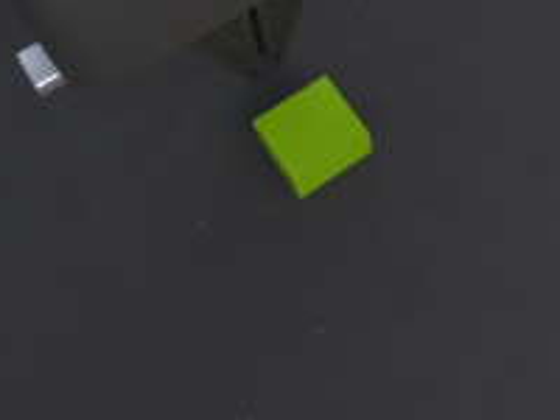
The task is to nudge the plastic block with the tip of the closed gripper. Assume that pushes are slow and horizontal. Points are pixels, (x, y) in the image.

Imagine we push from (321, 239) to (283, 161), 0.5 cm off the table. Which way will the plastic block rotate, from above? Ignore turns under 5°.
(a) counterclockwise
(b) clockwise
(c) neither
b
